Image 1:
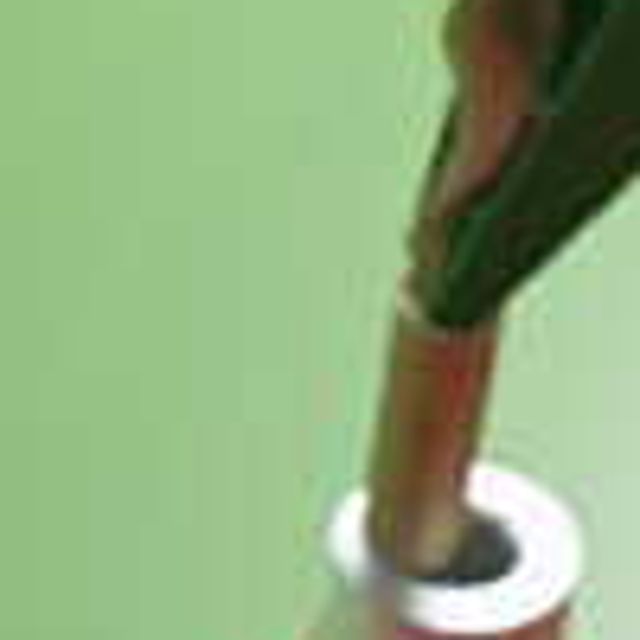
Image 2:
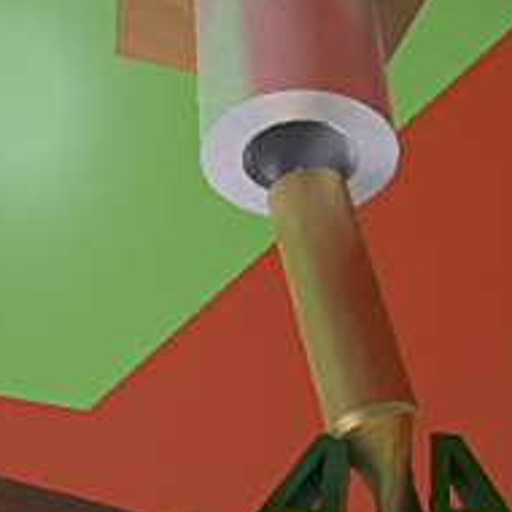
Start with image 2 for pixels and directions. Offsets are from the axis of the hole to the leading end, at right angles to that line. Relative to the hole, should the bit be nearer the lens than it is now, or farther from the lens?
Nearer
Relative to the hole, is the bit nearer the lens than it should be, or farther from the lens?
Farther
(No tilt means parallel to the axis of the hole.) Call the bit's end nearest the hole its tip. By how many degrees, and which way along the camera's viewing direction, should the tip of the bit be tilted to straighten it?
2° toward the camera
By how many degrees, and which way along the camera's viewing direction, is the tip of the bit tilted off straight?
2° away from the camera
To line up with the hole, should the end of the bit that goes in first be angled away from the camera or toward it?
toward
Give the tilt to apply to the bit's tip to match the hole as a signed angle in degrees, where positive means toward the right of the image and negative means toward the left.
+8°
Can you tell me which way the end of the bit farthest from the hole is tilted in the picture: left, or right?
Right
